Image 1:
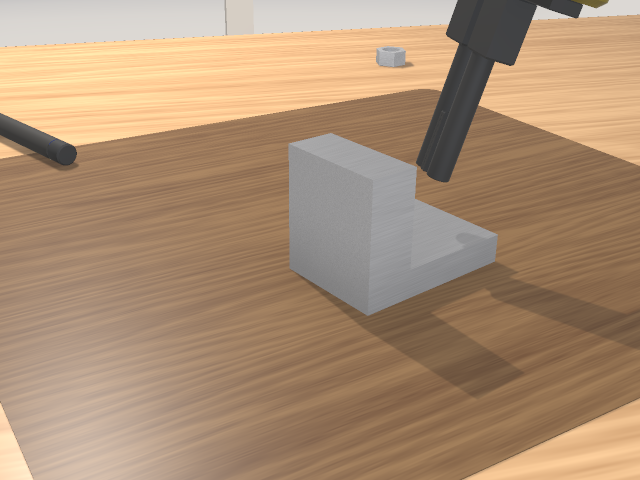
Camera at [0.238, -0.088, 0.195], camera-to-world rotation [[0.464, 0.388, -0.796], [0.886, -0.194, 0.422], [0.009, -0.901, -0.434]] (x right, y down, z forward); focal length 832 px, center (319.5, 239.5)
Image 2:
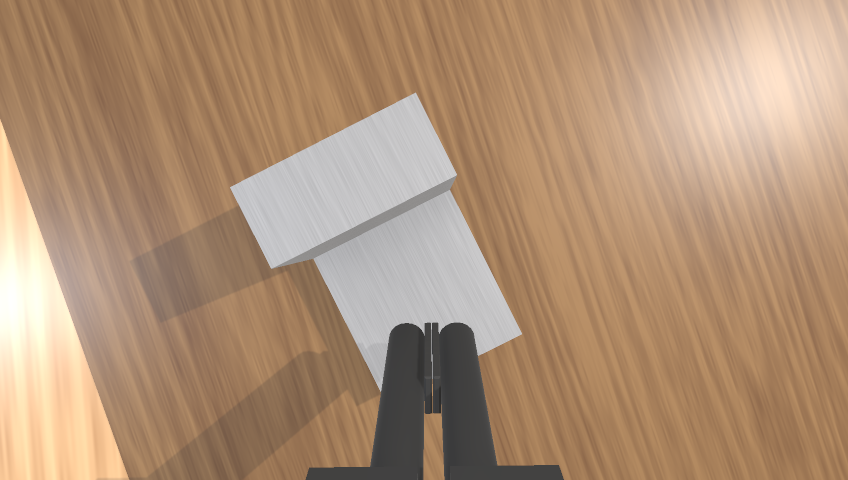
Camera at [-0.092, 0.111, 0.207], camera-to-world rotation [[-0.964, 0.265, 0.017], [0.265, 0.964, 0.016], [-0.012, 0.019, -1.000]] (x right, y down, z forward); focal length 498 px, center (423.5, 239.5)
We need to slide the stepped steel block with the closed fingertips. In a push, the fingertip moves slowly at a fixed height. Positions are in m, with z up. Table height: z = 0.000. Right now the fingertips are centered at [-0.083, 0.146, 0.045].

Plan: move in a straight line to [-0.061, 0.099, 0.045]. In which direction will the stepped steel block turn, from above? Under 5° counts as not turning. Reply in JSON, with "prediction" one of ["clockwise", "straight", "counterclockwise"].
{"prediction": "clockwise"}

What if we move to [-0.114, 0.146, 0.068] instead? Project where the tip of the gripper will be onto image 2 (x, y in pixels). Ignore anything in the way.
[538, 327]

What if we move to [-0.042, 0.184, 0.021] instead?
[354, 449]
